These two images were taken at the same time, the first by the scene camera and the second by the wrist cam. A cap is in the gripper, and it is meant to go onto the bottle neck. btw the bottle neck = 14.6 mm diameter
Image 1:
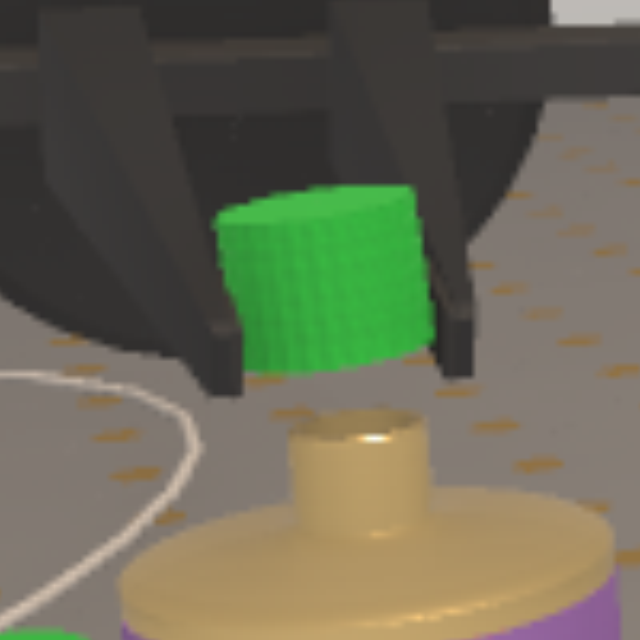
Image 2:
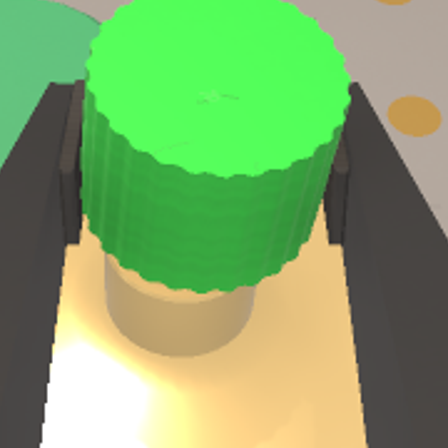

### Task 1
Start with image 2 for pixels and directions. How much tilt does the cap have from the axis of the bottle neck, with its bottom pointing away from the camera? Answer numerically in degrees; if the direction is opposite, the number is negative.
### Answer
1
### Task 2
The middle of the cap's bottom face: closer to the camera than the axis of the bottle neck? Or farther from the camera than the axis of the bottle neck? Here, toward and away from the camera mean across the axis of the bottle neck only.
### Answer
Closer
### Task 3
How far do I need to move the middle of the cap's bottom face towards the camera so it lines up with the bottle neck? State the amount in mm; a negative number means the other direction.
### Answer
-1.1
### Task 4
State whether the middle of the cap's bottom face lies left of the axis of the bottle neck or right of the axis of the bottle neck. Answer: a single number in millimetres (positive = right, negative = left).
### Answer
1.1
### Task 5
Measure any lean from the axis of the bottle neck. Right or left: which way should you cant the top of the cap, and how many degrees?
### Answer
Left, 3 degrees
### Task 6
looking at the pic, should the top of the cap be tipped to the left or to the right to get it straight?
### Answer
left
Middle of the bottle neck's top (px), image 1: [356, 423]
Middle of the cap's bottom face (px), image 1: [337, 350]
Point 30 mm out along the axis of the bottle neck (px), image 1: [330, 141]
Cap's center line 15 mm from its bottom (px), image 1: [315, 210]
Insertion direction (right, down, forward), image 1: [0.05, 0.98, 0.21]
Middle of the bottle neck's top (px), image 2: [183, 235]
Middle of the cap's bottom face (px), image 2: [198, 194]
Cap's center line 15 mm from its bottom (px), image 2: [218, 78]
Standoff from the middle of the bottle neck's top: 7.8 mm
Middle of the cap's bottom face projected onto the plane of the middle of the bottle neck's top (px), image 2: [194, 246]
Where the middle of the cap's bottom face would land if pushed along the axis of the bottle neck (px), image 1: [344, 422]
